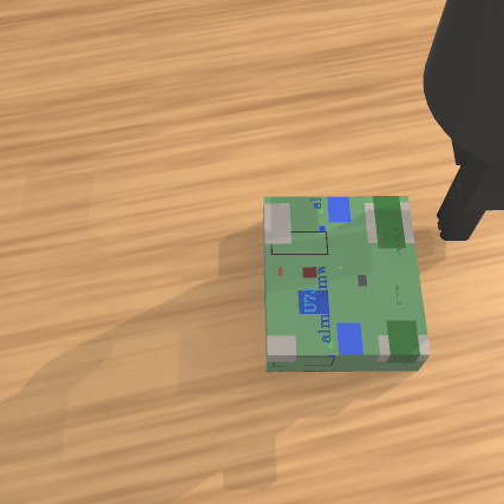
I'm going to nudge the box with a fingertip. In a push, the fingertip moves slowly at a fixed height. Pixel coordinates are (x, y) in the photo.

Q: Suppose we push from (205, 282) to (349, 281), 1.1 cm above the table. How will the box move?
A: It slides along with almost no turn.
